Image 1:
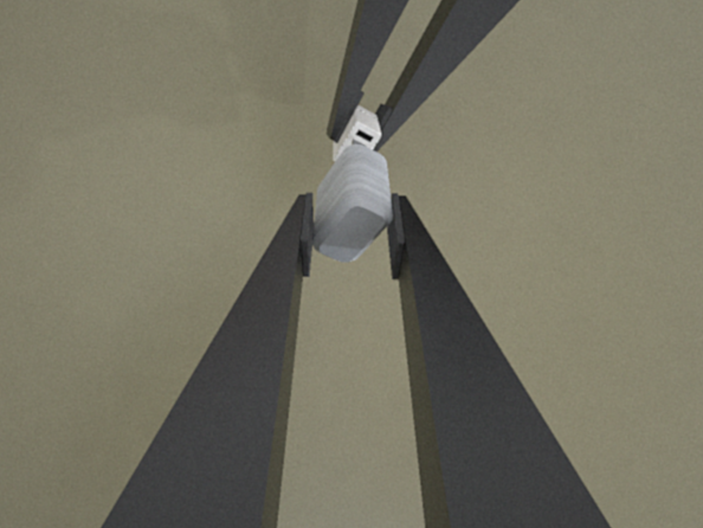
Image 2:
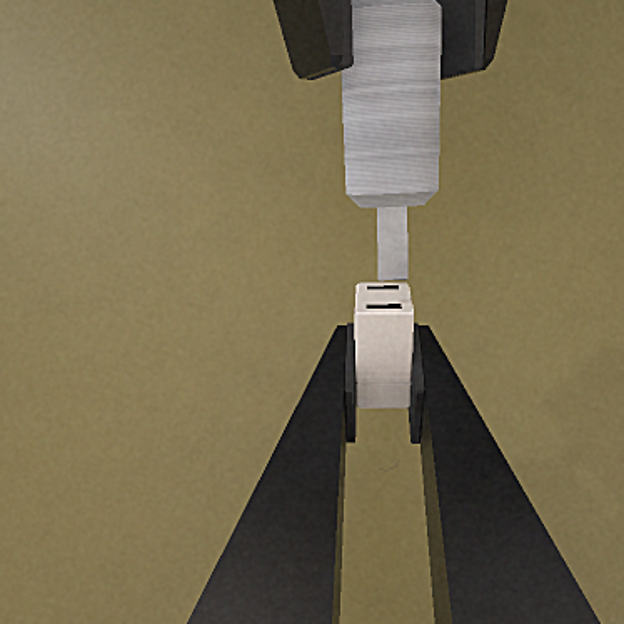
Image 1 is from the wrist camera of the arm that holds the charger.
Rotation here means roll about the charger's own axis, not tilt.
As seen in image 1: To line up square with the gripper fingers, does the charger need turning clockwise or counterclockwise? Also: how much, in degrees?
30.4° counterclockwise
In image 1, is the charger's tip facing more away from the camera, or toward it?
Away
